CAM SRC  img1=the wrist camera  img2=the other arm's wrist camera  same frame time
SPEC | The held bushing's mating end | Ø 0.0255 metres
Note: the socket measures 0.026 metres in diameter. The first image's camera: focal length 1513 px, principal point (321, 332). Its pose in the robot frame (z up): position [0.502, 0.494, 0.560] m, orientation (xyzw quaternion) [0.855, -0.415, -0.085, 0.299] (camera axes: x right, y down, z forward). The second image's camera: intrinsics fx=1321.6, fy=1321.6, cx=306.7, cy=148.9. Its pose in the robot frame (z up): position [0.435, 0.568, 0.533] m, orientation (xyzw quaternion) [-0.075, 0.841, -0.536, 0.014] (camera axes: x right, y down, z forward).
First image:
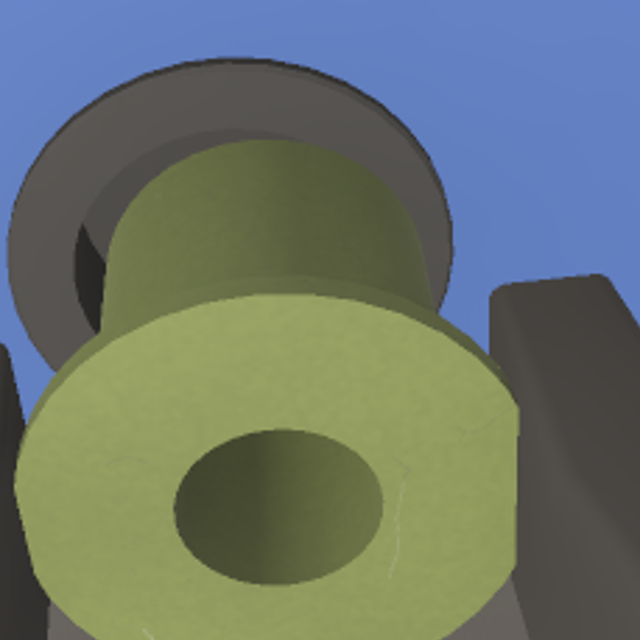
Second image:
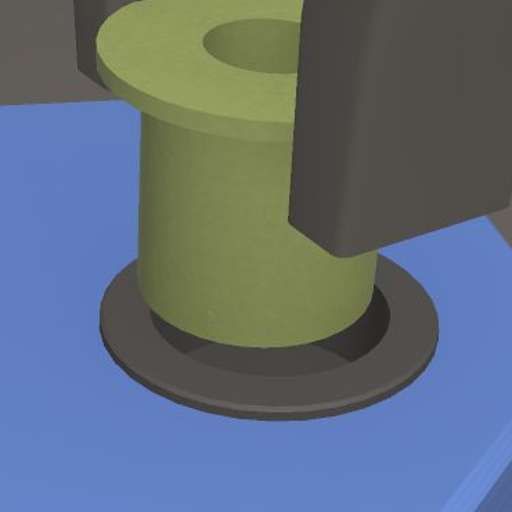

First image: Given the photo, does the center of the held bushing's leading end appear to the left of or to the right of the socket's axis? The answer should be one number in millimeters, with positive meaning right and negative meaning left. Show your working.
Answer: Leading end at (266, 279), socket at (234, 270)
Gap along the axis ≈ 2.5 mm
Pushed straight in, it lands at (263, 263)
Its miss has a component of 30.4 px right
Scale that way ≈ 12.24 px/mm
Offset = 30.4 / 12.24 = 2.5 mm
Answer: 2.5
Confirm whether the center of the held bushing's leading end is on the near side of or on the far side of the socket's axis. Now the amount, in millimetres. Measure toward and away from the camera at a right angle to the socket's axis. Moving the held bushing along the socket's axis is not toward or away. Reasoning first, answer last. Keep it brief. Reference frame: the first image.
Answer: The first image: leading end at (266, 279), socket at (234, 270)
The second image: leading end at (255, 277), socket at (270, 306)
Let g be the gap along the axis, d the offset away from the first image's camera, and s the offset to the right in the first image
s ≈ 2.5 mm
In the first image it looks 1.0 mm out along the axis: 0.55 g + 0.83 d - 0.02 s = 1.0
In the second image it looks 3.0 mm out along the axis: 0.85 g + 0.31 d + 0.43 s = 3.0
Solving: g = 2.4 mm, d = -0.3 mm
Answer: Near side, 0.3 mm
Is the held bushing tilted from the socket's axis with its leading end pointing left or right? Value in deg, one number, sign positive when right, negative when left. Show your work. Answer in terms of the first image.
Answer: Leading end at (266, 279)
20 mm back along its center line: (275, 439)
If it were straight, that would be at (286, 438)
The difference has a component of 11.8 px left
At about 14.35 px/mm, that's 11.8 / 14.35 = 0.8 mm
Its back end leans asin(0.8 / 20) = 2° that way, so its leading end points right
Answer: 2
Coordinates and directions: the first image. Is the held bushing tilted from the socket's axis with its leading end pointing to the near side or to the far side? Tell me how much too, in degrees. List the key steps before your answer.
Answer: If it were straight, the held bushing would be seen about 34° from end-on
It's seen about 34° from end-on
Its back end leans 34 - 34 = 0°
Answer: 0°
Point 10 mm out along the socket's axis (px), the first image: (241, 341)
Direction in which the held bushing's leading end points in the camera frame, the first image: [-0.06, -0.58, 0.81]
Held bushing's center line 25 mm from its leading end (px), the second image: (270, 66)
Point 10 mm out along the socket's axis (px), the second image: (274, 225)
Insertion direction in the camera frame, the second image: [-0.06, 0.90, 0.43]
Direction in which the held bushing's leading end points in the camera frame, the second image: [-0.08, 0.89, 0.46]
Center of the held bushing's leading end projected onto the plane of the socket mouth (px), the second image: (254, 297)
